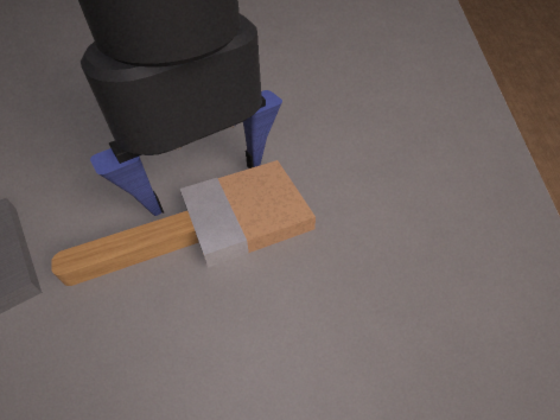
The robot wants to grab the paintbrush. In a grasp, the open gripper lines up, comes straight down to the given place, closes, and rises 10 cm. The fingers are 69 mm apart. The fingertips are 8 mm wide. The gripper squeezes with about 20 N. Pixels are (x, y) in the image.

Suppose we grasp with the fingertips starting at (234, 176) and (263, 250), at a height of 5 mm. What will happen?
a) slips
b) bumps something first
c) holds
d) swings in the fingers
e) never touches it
c
